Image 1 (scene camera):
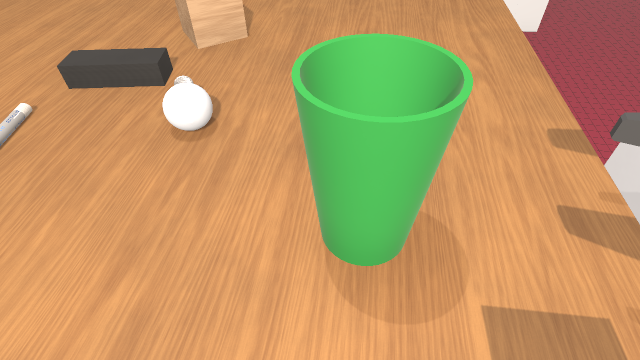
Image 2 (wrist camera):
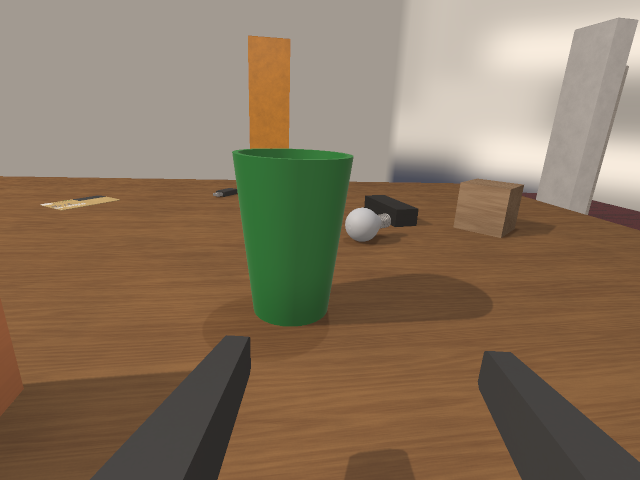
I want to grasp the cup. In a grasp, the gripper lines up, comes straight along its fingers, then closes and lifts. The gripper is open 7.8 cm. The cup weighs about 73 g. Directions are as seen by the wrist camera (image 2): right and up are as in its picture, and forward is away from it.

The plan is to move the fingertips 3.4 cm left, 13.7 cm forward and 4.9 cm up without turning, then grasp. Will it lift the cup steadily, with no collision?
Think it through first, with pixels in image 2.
Open fingertips: (239, 225) and (347, 230)
Their height above the table: 5.5 cm
Way in: clear.
The fingers overlap it by 4.8 cm from their tips.
Width at the pads: 6.5 cm
Once gripped, the pads press on it about 5° from head-on.
Weight: about 73 g
Center of mass: (292, 238)
The pads can hold that.
Answer: Yes.
